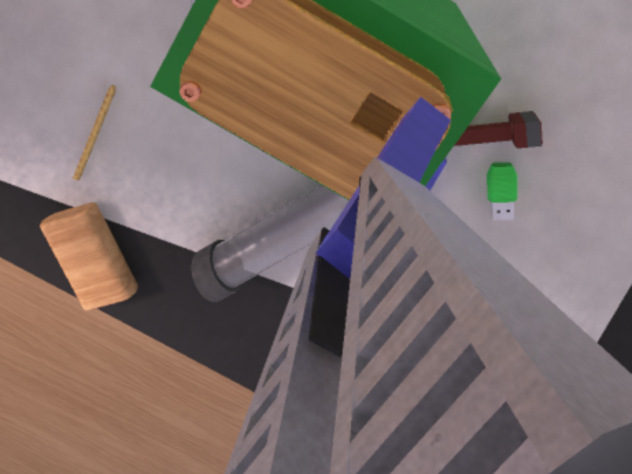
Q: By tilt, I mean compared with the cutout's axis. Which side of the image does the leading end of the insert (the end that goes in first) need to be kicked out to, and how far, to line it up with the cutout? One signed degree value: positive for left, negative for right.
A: 21°

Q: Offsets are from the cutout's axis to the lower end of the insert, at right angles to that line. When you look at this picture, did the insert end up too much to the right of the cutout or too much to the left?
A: right

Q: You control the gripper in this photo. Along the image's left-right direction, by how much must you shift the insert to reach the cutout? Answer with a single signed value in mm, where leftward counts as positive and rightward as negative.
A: +13.4 mm

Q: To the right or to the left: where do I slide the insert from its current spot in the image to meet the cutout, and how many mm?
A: To the left, 13.4 mm

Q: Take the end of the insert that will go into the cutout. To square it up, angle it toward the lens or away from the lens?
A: Away from the lens

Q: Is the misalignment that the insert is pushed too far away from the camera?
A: No
